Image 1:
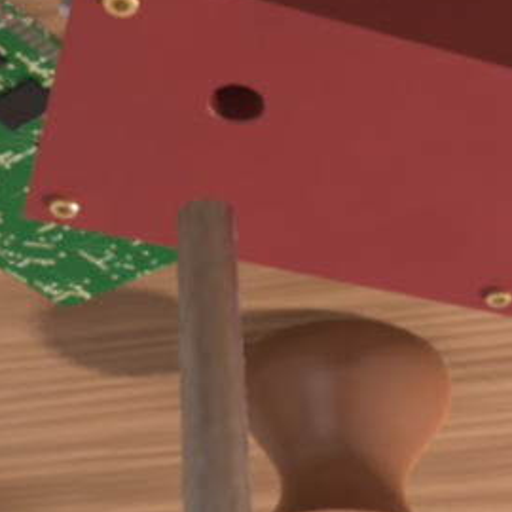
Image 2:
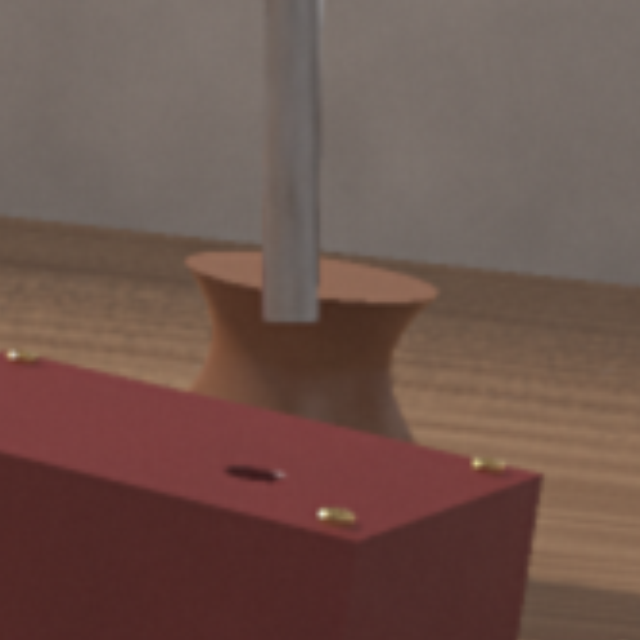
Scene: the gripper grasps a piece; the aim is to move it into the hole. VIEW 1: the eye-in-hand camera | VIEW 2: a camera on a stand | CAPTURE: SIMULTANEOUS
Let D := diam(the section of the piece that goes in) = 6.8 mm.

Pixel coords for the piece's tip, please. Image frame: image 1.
(205, 214)

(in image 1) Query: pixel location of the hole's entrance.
(236, 104)

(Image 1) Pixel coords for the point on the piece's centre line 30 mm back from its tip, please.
(215, 454)

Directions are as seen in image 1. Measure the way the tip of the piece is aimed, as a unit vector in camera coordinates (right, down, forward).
[-0.12, -0.79, 0.60]

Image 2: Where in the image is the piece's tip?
(289, 318)

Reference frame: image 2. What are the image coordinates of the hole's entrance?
(255, 473)

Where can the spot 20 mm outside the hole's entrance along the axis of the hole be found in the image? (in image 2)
(276, 311)

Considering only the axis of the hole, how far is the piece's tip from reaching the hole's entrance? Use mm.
19.8 mm

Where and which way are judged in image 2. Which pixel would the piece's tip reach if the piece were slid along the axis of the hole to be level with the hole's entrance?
(268, 480)

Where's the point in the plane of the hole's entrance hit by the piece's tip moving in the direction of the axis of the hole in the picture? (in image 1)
(219, 91)

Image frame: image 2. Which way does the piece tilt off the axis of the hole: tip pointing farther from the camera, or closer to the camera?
closer

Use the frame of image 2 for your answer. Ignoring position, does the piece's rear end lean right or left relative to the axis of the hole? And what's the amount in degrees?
left, 6.6°

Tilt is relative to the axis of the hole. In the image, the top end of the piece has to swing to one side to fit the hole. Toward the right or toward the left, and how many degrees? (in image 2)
Toward the right, 6.6°

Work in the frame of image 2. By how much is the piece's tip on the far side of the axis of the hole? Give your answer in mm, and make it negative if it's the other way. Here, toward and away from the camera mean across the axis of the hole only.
-2.8

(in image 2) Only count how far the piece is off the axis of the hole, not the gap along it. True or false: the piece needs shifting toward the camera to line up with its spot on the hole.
False

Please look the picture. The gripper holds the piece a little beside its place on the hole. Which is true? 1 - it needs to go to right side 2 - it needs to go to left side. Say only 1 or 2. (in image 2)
2

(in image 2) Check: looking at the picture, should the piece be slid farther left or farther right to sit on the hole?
Farther left

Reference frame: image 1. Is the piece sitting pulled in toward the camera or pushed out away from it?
Pulled in toward the camera, 2.2 mm.
